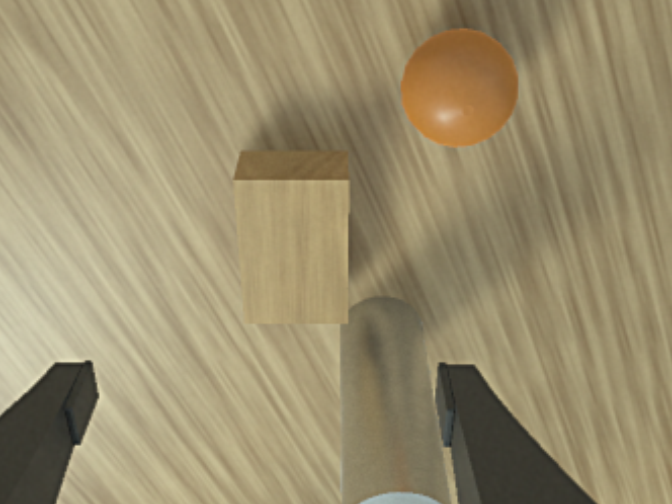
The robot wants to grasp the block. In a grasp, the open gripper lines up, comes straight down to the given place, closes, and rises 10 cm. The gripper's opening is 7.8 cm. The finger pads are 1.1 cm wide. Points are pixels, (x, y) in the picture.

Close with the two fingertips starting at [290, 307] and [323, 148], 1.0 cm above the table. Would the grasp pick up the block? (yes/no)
yes
